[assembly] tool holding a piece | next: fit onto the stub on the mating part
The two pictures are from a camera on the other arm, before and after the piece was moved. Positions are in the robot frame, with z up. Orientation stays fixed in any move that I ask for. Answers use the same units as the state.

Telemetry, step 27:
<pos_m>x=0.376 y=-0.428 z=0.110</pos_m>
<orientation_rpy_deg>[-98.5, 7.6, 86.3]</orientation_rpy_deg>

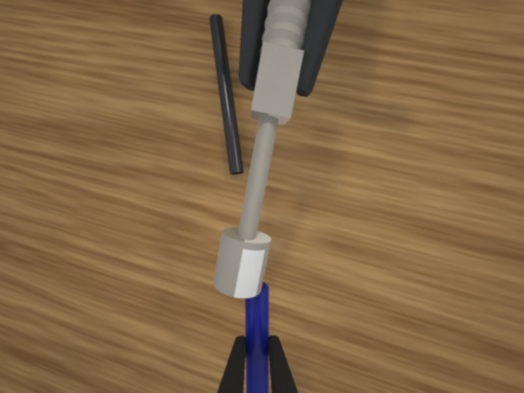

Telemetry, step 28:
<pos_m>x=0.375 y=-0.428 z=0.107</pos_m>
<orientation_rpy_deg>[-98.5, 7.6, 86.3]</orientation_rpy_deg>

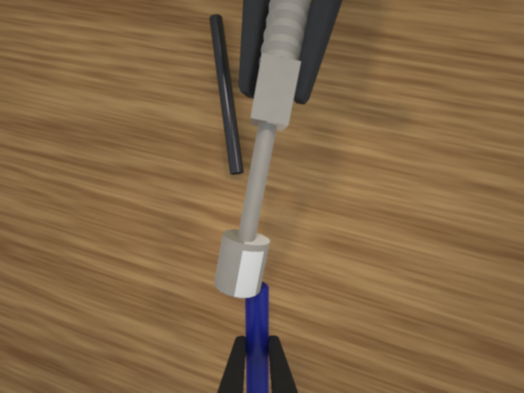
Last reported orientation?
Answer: [-98.5, 7.6, 86.3]
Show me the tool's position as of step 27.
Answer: x=0.376 y=-0.428 z=0.110
